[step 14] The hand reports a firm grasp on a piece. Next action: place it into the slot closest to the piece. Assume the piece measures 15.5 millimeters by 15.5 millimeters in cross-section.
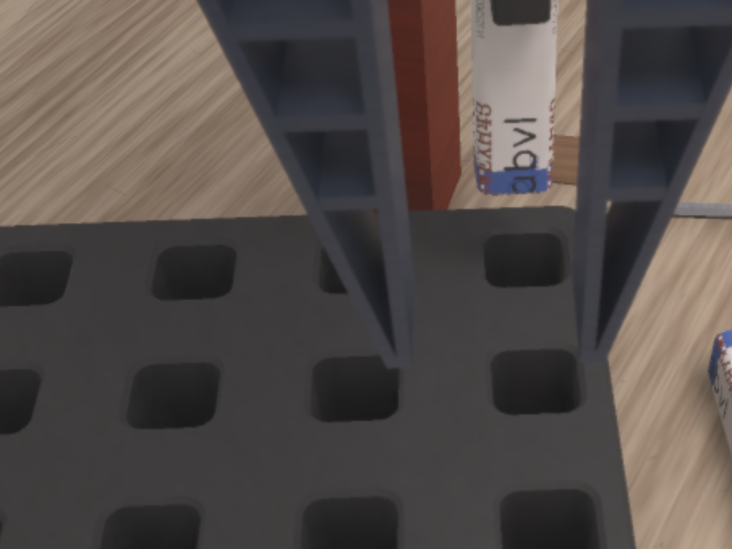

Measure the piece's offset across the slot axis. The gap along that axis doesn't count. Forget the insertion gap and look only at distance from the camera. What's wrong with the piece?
Too far from the camera.

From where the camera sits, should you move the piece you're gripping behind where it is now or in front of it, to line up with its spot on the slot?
In front

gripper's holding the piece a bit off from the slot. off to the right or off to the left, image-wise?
to the left

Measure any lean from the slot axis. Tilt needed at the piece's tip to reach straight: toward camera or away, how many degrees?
Away, 8.9°

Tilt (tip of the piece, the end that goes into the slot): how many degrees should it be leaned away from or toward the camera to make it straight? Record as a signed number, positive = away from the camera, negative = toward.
8.9°

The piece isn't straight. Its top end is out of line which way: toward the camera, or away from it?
away
